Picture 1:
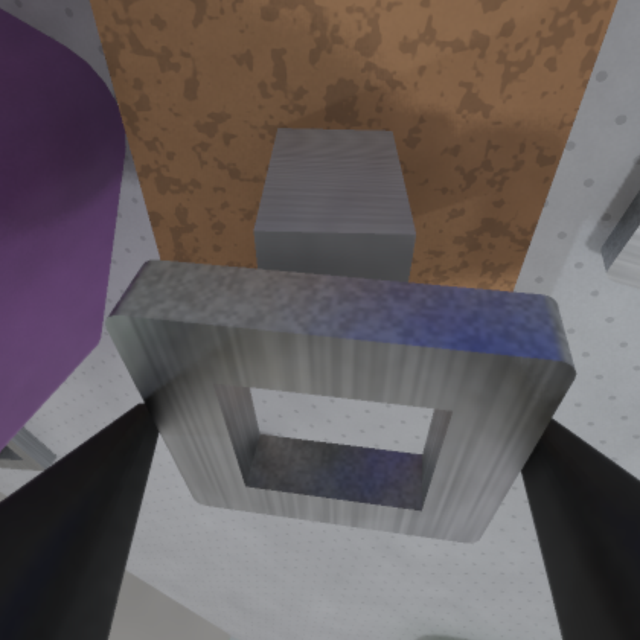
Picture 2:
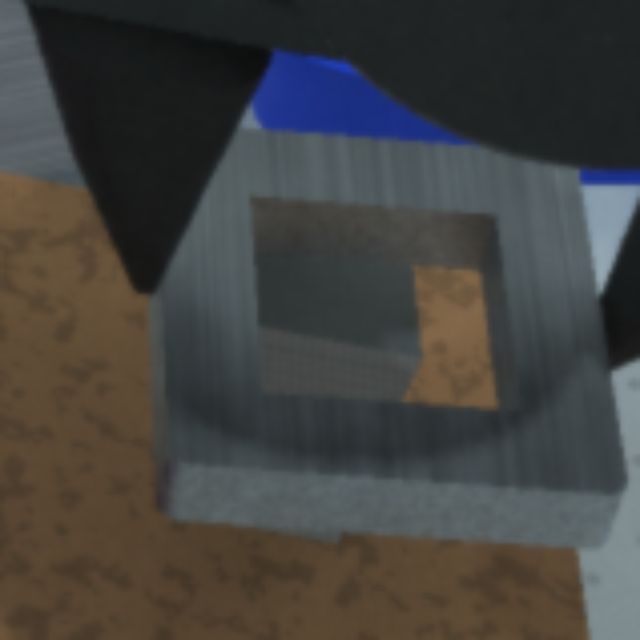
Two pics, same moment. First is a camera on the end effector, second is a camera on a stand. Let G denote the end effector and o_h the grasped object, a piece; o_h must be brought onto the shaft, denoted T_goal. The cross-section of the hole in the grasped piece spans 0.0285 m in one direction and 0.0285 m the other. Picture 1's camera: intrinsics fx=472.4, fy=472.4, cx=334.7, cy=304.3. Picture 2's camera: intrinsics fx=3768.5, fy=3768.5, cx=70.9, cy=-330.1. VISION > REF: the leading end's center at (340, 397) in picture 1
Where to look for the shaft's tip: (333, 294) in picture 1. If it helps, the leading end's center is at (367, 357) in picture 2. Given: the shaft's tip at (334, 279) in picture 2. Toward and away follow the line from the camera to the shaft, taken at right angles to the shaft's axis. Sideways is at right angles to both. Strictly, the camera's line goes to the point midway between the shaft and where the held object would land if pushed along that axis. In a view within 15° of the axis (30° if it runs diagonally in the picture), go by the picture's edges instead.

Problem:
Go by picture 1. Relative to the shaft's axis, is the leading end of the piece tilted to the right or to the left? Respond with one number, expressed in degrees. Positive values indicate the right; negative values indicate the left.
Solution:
8
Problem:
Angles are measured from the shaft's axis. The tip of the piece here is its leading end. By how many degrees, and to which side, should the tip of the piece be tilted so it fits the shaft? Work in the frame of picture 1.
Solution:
8° to the left
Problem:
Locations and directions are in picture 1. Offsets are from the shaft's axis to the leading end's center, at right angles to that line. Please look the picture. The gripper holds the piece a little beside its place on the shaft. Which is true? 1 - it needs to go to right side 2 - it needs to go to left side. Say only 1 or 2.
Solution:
2
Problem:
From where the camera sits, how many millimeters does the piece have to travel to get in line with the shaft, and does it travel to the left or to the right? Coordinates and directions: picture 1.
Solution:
0.9 mm, to the left
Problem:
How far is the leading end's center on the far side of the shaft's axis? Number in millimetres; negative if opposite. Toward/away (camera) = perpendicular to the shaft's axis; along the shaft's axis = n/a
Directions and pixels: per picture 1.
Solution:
16.5
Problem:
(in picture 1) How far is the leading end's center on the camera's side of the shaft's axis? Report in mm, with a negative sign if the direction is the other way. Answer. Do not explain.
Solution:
-16.5
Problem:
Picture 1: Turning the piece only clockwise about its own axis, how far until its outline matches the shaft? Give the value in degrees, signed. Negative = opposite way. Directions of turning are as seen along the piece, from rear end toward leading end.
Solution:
1
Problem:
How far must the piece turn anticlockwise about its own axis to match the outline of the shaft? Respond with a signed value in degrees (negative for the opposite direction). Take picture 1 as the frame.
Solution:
-1
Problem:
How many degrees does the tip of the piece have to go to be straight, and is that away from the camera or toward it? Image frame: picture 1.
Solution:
3°, away from the camera
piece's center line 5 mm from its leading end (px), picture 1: (335, 426)
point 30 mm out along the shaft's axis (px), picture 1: (332, 511)
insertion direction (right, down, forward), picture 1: [0.00, -0.67, 0.75]
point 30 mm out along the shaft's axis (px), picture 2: (415, 95)
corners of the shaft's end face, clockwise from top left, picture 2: (249, 203), (410, 235), (422, 358), (256, 326)
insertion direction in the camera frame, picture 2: [-0.26, 0.78, 0.57]
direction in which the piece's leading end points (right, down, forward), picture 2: [-0.13, 0.77, 0.63]
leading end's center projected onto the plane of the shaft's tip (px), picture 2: (354, 386)
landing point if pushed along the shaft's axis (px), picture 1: (339, 373)
